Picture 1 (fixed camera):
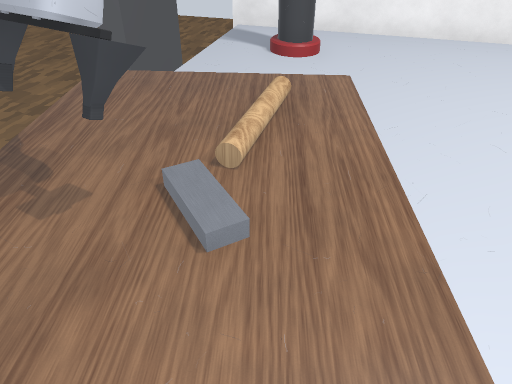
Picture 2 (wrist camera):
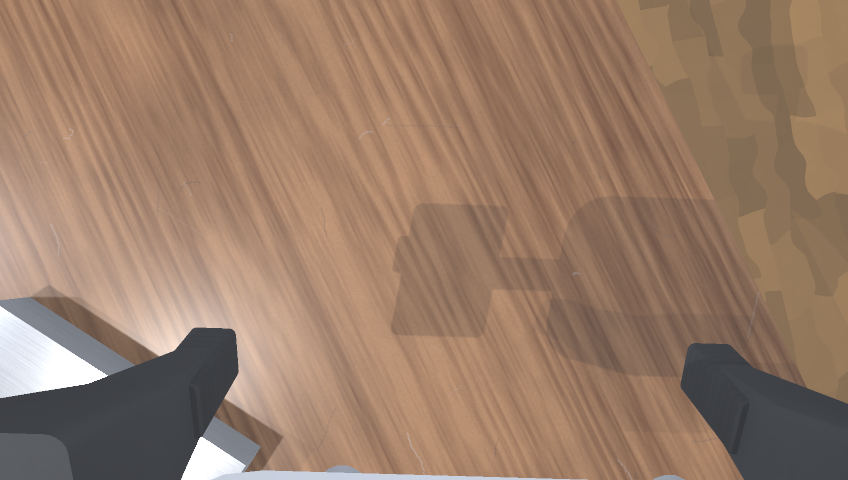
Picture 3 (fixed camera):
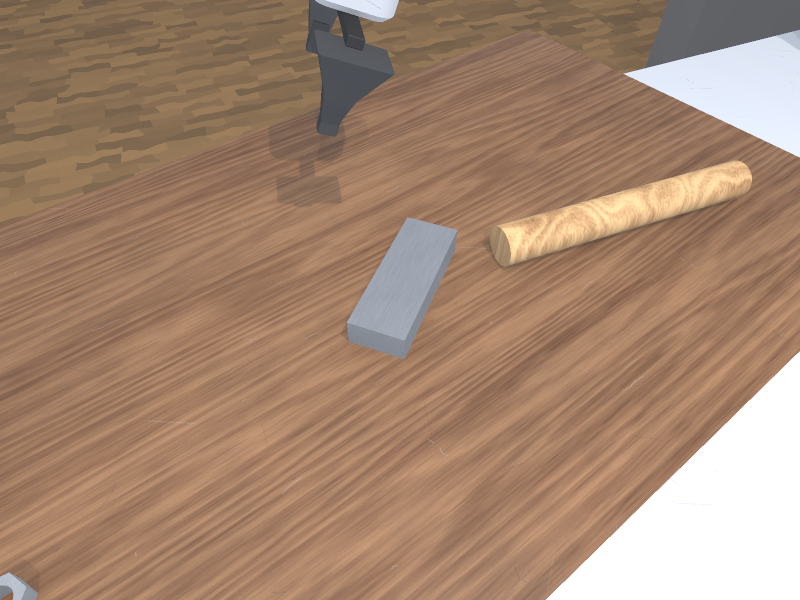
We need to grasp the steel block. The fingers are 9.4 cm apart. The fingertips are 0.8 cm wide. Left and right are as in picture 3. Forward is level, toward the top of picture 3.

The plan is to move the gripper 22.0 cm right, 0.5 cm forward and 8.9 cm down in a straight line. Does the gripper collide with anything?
Yes
